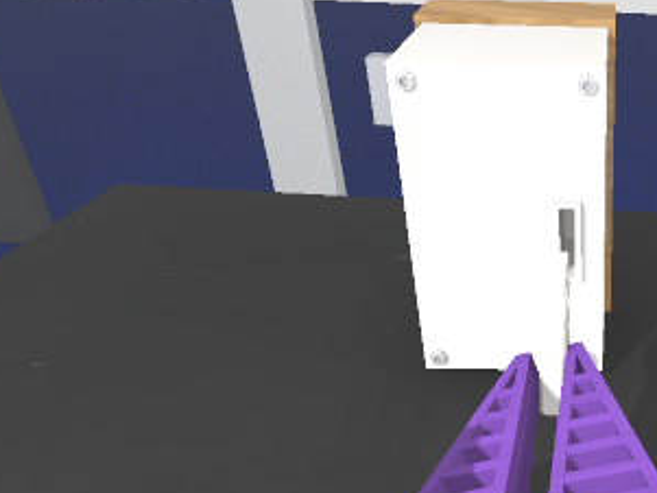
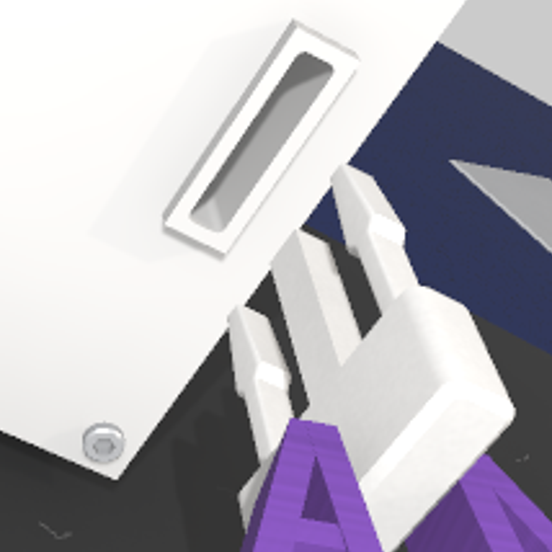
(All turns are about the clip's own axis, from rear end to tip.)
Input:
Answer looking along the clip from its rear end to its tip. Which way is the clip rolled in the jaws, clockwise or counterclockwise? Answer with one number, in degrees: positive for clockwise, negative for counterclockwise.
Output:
15
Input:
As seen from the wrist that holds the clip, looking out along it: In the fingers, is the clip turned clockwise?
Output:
Yes
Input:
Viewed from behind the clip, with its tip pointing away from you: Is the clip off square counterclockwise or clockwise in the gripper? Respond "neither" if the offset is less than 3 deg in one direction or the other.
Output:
Clockwise
